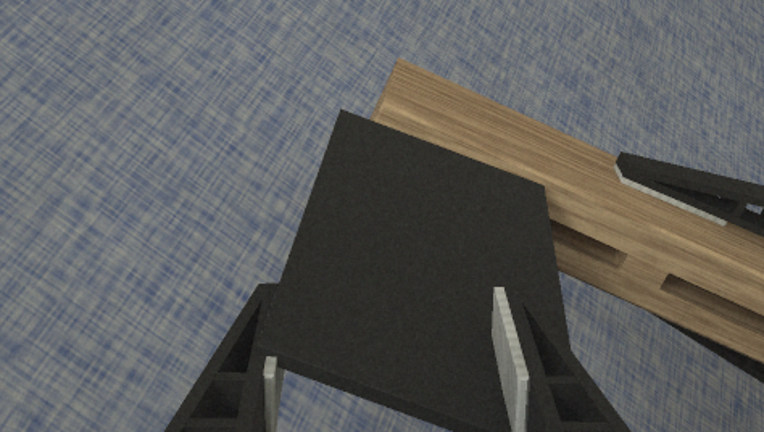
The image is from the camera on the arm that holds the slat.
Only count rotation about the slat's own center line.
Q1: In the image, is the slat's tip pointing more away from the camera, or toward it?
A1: away
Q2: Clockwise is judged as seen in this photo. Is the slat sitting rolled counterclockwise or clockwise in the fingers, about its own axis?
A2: clockwise
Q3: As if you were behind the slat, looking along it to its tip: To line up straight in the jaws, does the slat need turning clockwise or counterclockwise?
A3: counterclockwise
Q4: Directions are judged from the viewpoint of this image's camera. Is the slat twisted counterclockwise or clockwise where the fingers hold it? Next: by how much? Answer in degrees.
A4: clockwise, 19.2°
